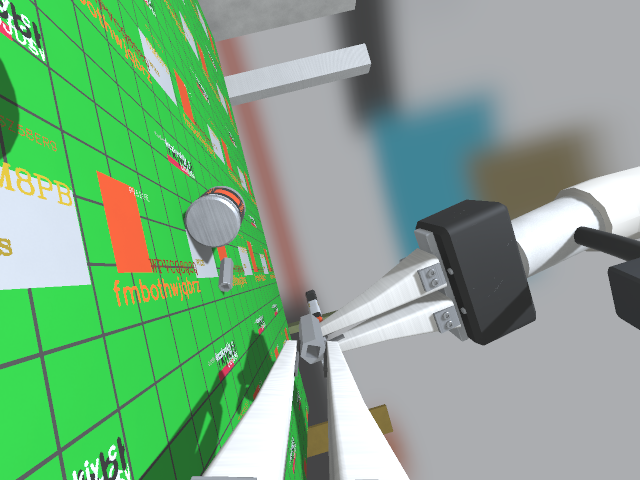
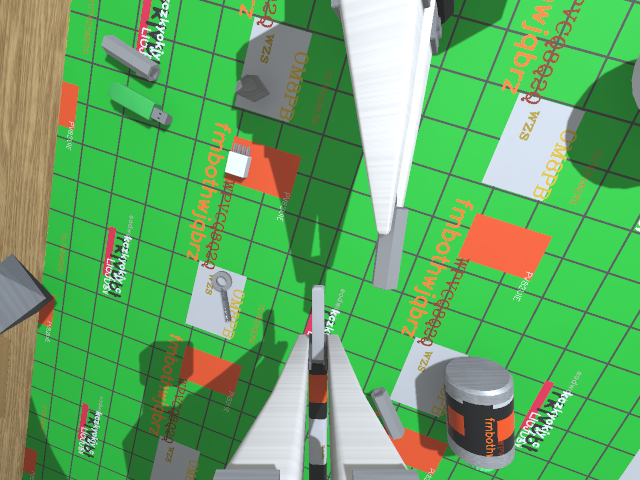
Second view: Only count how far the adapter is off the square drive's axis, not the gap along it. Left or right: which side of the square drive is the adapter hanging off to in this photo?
right
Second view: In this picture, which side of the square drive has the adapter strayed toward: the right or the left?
It has strayed toward the right.
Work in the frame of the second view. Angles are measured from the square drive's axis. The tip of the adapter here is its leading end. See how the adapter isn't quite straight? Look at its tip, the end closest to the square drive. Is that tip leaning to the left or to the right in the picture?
Left
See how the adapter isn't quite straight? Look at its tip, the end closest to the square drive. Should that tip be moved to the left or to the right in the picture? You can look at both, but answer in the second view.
Right
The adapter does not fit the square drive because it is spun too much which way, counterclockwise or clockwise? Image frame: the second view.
clockwise
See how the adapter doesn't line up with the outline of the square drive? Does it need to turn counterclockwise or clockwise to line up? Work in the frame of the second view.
counterclockwise
